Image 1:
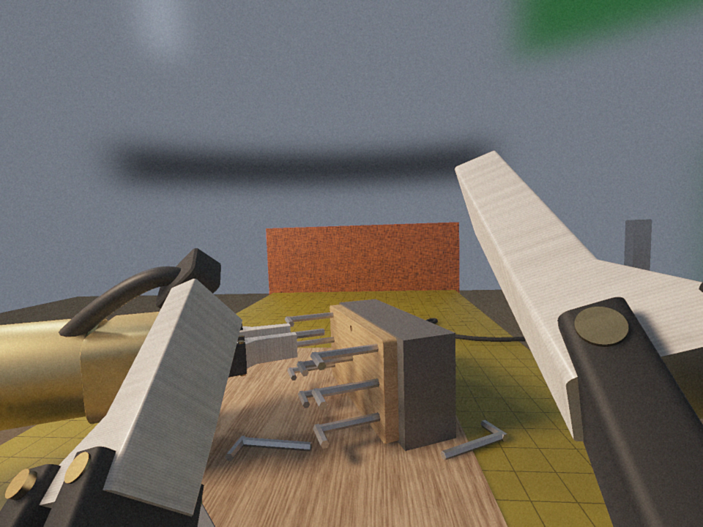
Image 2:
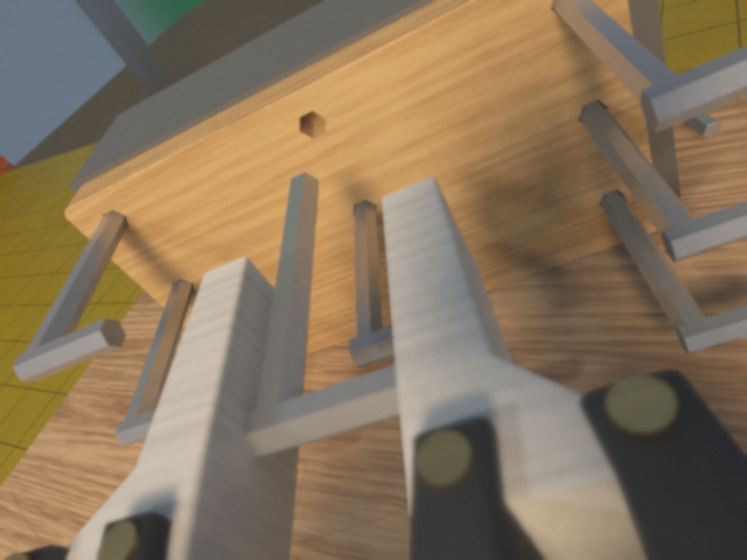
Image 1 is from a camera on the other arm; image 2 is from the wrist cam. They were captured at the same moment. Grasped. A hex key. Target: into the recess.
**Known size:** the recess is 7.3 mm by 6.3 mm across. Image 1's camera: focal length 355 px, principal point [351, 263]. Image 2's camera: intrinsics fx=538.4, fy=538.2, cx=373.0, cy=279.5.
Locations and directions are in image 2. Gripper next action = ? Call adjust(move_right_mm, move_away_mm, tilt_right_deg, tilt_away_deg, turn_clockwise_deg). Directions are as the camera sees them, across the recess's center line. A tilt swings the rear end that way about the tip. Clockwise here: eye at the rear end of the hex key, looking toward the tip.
adjust(0.2, -0.2, 0, 0, 0)
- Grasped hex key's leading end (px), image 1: [324, 331]
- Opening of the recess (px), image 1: [351, 328]
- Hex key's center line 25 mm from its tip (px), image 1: [297, 335]
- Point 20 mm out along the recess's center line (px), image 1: [330, 331]
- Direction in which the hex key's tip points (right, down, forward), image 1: [0.94, -0.06, 0.32]
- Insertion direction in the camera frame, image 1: [0.94, -0.06, 0.32]
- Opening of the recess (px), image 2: [312, 125]
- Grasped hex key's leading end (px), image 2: [305, 184]
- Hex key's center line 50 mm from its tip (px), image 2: [283, 379]
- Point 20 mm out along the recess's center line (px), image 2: [307, 167]
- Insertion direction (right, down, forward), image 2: [-0.03, -0.67, 0.74]
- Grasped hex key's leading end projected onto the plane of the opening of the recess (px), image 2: [311, 125]
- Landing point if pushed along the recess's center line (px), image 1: [350, 328]
